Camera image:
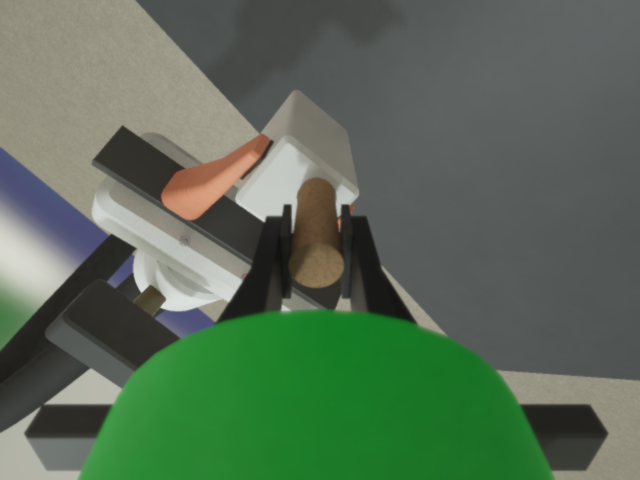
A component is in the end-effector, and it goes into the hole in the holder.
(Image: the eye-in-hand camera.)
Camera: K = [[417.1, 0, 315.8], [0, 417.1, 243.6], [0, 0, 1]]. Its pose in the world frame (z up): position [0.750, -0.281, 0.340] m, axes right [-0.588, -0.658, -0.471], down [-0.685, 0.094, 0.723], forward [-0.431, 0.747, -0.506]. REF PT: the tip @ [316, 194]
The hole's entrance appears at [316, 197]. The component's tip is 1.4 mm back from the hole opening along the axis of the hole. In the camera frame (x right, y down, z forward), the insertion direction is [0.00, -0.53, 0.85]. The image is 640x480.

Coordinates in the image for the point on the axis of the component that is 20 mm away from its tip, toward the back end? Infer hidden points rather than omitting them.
[316, 223]
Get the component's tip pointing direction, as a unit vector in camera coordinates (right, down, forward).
[0.00, -0.54, 0.84]
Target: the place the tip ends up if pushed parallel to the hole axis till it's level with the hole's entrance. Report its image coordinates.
[316, 192]
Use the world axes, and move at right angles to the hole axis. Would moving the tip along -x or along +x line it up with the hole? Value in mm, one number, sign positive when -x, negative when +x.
1.7
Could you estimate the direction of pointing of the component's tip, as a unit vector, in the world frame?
[0.00, 0.58, -0.82]
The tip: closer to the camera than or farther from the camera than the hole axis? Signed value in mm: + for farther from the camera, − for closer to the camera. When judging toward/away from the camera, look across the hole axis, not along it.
-2.1
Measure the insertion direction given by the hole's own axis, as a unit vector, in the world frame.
[0.00, 0.58, -0.81]
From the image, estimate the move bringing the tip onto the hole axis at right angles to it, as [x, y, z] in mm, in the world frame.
[-1.7, 0.9, 0.7]
